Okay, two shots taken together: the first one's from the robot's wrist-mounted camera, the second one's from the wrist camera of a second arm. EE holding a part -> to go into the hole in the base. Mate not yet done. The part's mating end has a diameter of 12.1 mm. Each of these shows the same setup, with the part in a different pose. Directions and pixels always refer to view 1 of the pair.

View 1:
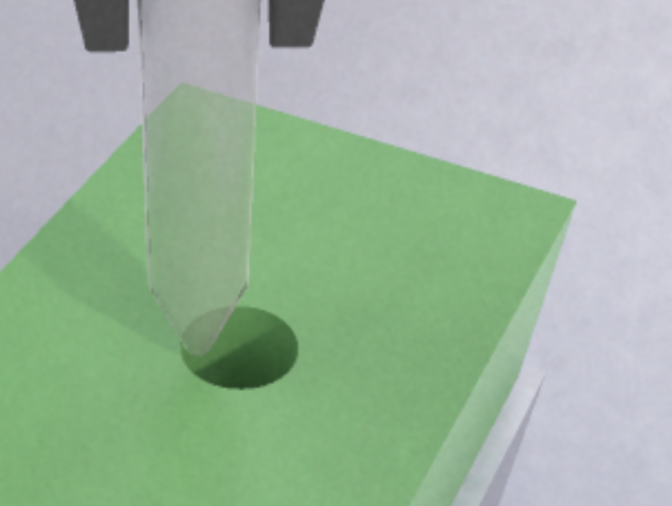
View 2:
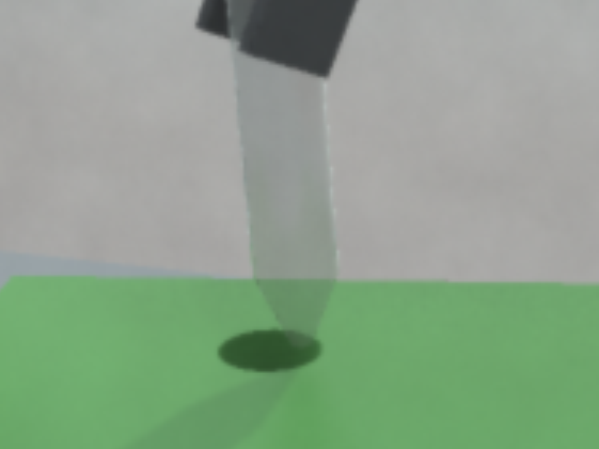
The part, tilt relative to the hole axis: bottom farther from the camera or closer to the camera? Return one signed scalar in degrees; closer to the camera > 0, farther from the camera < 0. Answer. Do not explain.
2

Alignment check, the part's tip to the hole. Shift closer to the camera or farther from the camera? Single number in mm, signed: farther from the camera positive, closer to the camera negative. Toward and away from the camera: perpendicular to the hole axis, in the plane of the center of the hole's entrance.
3.3

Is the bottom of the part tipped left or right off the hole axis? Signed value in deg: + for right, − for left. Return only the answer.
1
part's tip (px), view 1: (197, 347)

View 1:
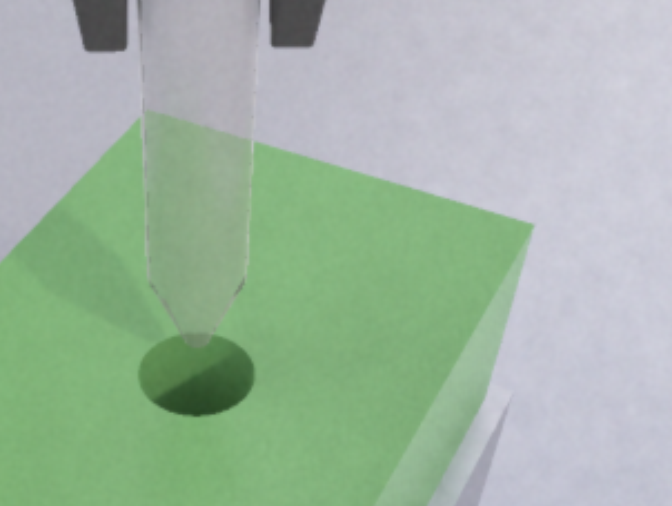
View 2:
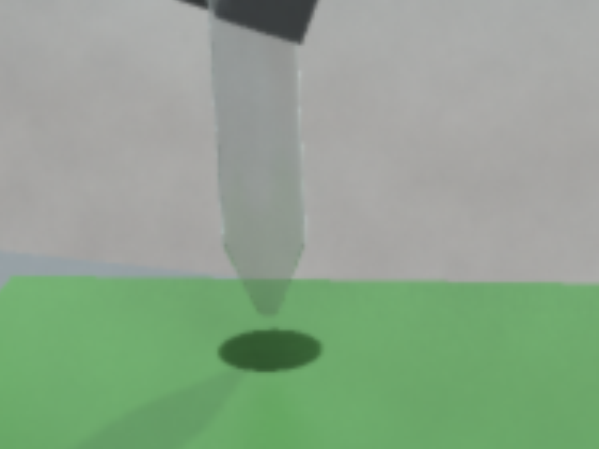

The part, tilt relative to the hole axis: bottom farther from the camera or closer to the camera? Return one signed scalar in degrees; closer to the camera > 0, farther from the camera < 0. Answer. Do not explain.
0

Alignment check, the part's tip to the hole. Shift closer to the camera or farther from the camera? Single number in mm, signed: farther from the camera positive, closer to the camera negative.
0.0

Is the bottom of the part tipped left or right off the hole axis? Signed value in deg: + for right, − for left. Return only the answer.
0
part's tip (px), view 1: (196, 339)

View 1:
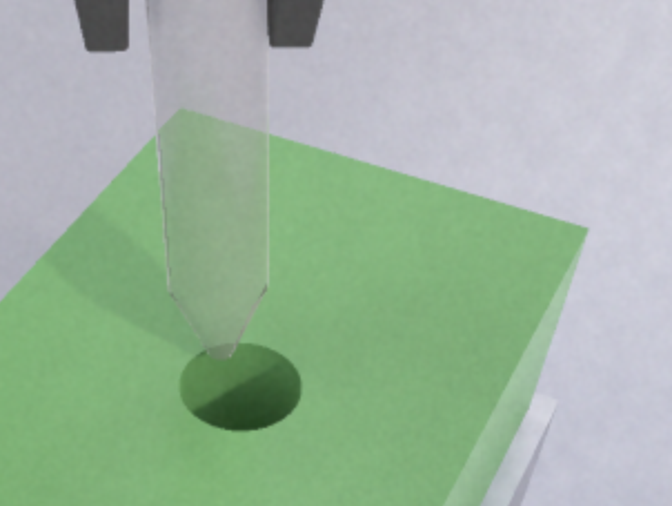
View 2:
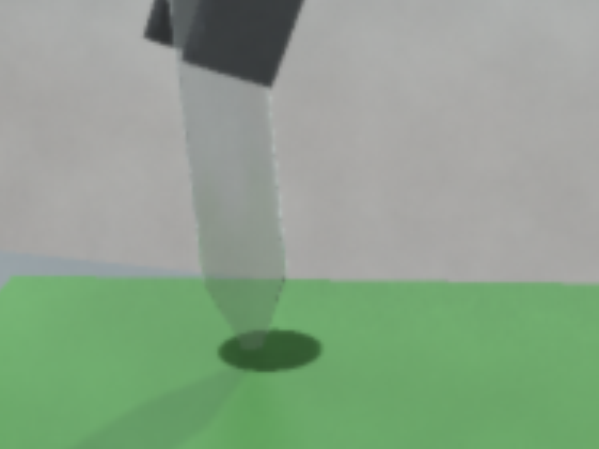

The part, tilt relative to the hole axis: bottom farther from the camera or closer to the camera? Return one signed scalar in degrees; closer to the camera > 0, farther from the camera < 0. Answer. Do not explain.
4

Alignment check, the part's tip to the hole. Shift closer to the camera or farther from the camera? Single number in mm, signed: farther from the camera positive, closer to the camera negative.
-3.4

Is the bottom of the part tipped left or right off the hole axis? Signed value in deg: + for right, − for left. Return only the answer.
3
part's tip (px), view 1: (220, 352)

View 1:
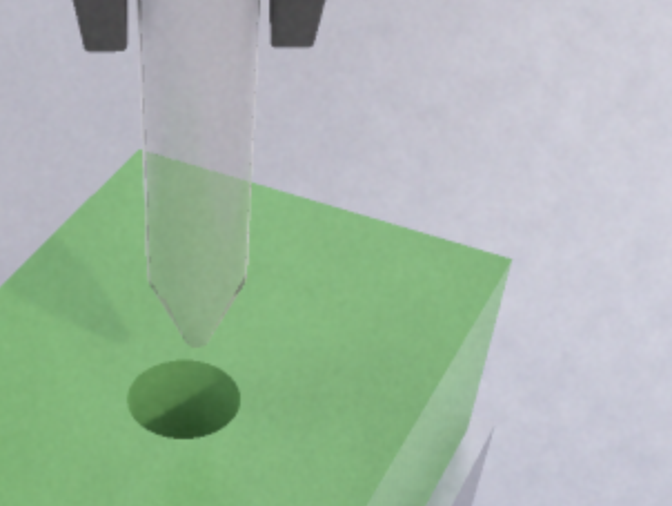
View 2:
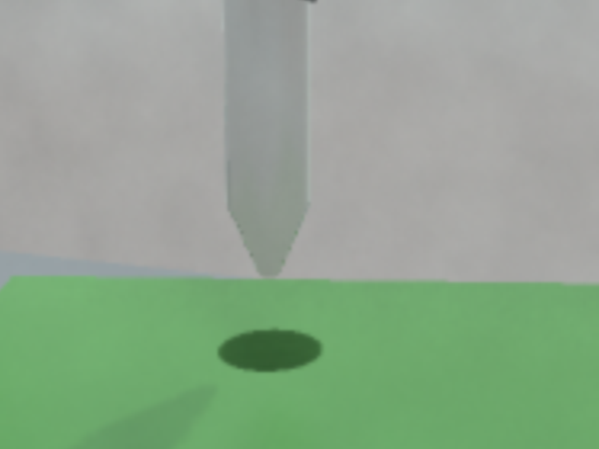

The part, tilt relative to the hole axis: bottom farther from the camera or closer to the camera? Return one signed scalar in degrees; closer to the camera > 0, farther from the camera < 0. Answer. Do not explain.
-2

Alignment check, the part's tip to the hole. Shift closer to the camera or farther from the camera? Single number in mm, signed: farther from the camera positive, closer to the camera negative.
1.0

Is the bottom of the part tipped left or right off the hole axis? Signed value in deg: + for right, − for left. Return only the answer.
0
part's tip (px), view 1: (196, 339)

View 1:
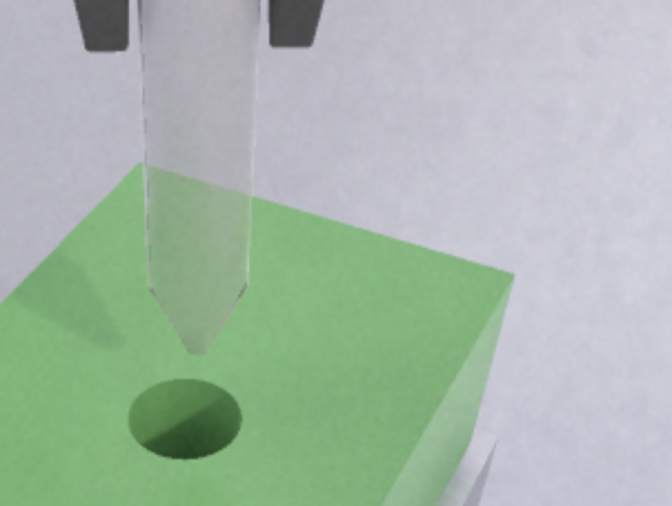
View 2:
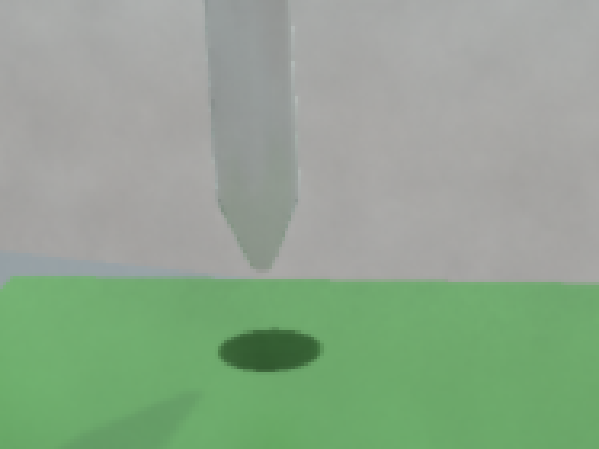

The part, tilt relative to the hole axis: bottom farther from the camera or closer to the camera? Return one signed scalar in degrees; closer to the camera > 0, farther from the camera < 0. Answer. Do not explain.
0

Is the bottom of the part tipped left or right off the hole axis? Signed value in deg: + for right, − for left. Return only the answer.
0
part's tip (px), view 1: (197, 347)
